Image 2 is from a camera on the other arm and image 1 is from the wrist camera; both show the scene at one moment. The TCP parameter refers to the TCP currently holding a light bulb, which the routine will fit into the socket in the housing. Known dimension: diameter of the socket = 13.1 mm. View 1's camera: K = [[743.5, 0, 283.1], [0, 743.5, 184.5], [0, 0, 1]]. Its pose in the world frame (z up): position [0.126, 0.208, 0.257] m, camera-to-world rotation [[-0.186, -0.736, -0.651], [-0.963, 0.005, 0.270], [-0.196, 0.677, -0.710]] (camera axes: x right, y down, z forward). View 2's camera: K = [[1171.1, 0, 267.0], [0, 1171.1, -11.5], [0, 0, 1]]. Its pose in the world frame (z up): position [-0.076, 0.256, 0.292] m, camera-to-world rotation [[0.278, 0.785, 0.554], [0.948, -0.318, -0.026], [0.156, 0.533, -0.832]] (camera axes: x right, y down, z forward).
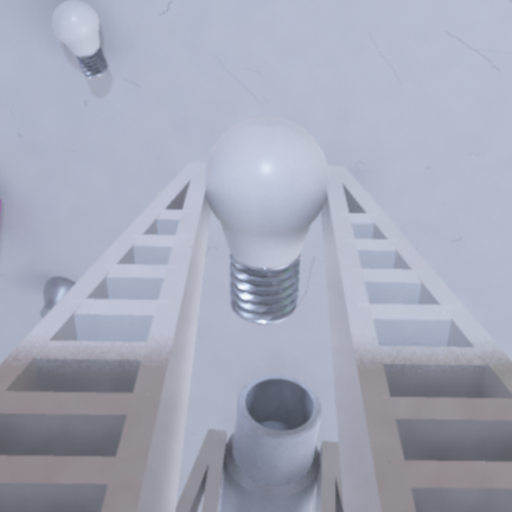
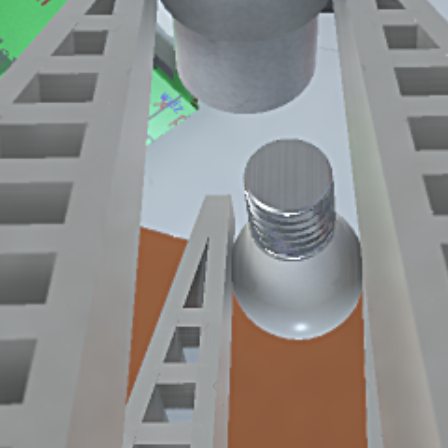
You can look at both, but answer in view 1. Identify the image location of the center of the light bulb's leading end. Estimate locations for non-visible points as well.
(264, 303)

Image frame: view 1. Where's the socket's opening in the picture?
(279, 403)

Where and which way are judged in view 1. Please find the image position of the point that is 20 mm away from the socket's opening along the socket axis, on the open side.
(290, 322)

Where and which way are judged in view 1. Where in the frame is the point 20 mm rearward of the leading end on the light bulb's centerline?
(266, 205)

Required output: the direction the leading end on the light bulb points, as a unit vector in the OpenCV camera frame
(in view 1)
[-0.03, 0.87, 0.49]

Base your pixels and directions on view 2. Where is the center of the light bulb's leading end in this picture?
(287, 173)

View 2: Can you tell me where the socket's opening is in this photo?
(246, 59)

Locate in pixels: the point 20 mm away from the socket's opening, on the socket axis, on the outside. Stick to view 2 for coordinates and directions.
(248, 159)

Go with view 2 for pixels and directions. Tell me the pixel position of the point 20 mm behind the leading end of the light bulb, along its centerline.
(295, 252)

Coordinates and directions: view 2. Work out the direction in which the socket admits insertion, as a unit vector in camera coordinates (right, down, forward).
[0.00, -0.68, -0.73]

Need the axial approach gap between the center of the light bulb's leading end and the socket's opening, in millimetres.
23.5

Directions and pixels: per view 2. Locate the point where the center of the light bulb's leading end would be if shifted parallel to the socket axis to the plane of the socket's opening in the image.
(290, 58)

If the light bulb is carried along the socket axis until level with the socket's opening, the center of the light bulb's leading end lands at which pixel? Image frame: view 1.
(252, 400)

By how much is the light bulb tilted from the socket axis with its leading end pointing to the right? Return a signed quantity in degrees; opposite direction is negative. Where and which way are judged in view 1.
4

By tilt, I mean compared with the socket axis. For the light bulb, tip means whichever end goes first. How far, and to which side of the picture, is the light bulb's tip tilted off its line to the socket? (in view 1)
4° to the right

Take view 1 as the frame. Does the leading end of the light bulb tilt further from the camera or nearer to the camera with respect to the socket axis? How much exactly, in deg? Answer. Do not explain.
0°

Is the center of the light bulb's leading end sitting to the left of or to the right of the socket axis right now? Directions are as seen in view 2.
Right

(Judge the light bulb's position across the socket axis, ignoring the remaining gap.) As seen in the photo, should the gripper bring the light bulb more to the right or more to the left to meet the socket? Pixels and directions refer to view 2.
It should bring it more to the left.

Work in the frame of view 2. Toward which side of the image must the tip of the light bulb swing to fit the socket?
Right

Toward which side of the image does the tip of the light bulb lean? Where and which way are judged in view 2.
Left
